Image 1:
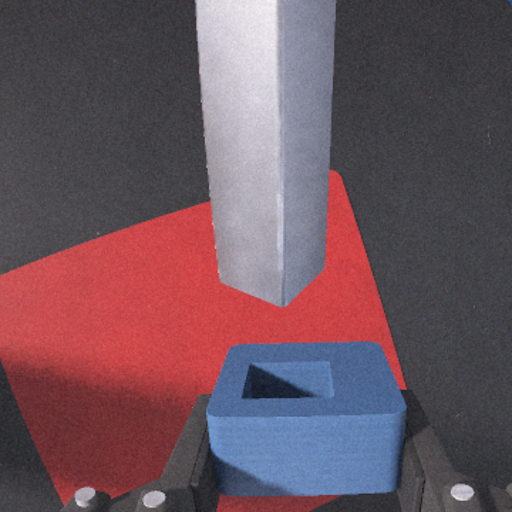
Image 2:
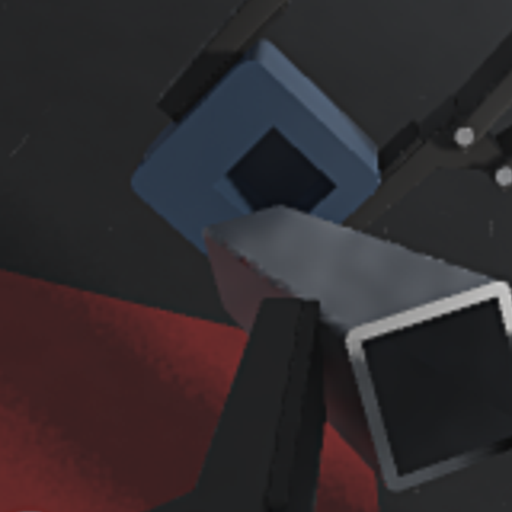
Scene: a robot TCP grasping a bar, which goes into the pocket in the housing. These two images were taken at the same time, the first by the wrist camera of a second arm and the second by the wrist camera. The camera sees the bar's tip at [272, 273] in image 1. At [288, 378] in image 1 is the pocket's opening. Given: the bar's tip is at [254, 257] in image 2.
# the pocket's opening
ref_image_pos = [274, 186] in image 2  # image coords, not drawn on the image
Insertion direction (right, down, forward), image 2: [-0.04, -0.37, 0.93]
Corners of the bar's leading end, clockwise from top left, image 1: [217, 281], [263, 244], [327, 266], [283, 308]
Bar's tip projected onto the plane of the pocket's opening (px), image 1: [276, 367]
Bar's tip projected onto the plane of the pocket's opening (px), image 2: [264, 214]

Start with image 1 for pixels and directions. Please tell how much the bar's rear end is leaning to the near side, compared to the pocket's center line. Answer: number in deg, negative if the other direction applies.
24

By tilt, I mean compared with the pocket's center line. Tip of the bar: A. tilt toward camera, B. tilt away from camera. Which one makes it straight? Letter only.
A
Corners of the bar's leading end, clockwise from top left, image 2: [200, 228], [285, 203], [307, 286], [224, 312]
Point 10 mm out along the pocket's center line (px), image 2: [271, 201]

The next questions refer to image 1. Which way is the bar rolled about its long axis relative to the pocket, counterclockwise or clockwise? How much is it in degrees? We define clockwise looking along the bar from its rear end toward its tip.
Clockwise, 32°

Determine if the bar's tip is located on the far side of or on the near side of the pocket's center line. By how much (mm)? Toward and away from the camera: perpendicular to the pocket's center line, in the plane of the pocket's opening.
Far side, 7.4 mm
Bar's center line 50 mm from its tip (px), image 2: [300, 288]
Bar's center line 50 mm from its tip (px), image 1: [267, 74]

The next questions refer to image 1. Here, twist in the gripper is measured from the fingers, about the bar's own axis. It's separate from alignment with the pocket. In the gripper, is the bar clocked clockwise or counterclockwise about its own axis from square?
Counterclockwise
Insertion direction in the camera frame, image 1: [0.01, 0.94, 0.35]

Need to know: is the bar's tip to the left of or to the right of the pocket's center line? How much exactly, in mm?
Left, 3.0 mm

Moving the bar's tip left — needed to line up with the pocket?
No
